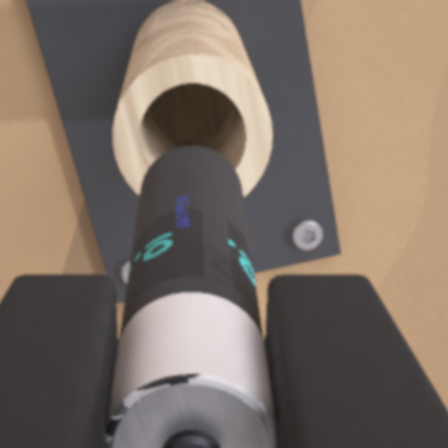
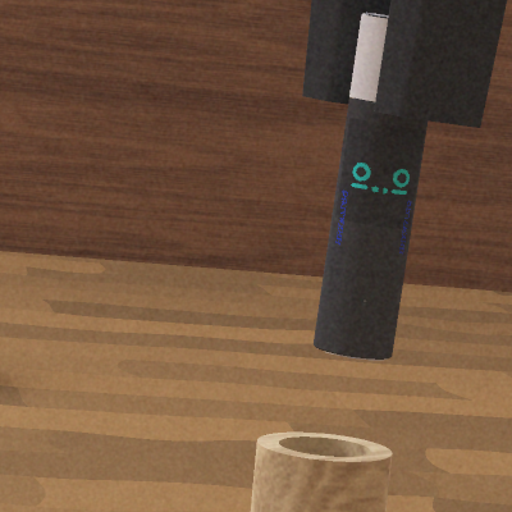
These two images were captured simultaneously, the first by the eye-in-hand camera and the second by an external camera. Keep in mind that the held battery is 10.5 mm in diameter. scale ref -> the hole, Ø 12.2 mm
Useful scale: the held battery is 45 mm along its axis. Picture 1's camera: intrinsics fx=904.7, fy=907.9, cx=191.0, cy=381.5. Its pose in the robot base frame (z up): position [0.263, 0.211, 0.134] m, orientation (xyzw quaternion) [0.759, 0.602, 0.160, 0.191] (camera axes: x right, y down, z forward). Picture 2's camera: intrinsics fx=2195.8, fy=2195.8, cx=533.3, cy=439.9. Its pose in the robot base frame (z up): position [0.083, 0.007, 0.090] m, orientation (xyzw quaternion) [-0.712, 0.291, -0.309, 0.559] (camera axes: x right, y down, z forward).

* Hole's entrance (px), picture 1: x=192, y=138
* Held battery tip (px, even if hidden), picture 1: x=191, y=195
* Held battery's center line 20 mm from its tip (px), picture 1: x=191, y=280
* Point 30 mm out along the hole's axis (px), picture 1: x=197, y=228
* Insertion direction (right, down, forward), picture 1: [-0.01, -0.48, 0.88]
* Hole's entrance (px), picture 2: x=324, y=446
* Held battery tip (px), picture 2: x=352, y=353
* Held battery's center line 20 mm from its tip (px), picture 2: x=374, y=203
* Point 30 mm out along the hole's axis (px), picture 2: x=347, y=221
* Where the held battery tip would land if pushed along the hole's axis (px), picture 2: x=342, y=446
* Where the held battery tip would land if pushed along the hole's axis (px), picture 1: x=189, y=162

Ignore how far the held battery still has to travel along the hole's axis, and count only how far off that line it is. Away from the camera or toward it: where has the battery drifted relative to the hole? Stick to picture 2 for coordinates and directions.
Away from it

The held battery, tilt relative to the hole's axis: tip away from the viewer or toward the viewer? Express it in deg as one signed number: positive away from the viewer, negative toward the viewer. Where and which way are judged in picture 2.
-1

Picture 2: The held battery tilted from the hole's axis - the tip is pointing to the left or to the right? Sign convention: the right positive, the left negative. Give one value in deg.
-3

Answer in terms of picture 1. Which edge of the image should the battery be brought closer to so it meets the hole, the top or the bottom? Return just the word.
top

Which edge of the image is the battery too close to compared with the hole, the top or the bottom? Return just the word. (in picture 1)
bottom
